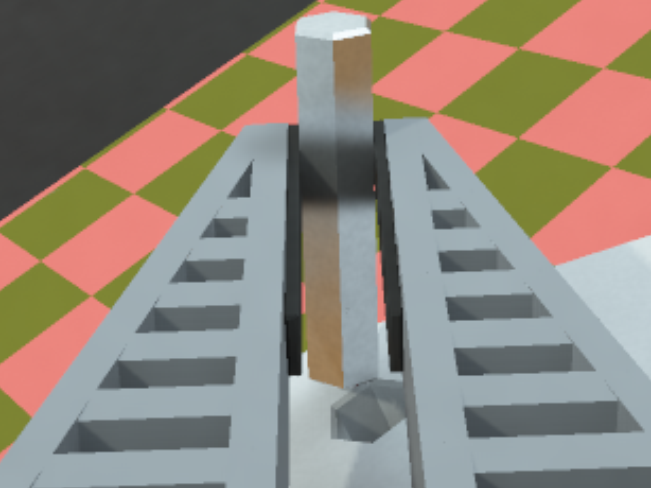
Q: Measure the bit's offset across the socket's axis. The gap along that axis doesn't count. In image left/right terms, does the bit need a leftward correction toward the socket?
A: No
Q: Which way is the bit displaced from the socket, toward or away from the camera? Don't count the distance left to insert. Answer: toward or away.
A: away
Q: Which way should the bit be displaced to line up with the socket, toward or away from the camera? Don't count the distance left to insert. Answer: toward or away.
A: toward
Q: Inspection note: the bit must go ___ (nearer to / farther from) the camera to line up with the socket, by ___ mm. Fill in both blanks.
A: Nearer to, 4.2 mm
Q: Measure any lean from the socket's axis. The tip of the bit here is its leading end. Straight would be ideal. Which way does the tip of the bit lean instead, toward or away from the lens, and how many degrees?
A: Toward the lens, 3°
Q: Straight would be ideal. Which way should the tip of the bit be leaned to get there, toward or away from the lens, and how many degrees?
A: Away from the lens, 3°
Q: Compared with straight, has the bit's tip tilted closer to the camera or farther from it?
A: Closer to the camera.
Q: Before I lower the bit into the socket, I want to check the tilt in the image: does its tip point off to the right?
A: No
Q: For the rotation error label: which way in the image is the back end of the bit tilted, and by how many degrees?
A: Right, 21°
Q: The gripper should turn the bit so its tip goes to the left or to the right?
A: So the tip goes to the right.
